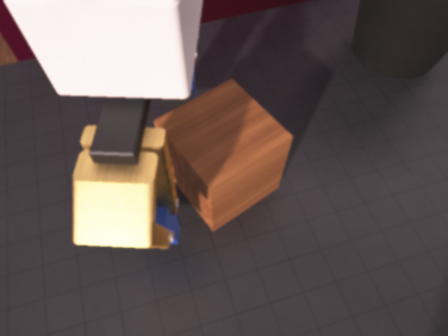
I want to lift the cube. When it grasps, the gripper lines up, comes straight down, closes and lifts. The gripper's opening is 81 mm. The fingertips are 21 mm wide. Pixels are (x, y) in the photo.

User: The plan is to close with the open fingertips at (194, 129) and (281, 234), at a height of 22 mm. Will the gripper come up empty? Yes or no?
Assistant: No
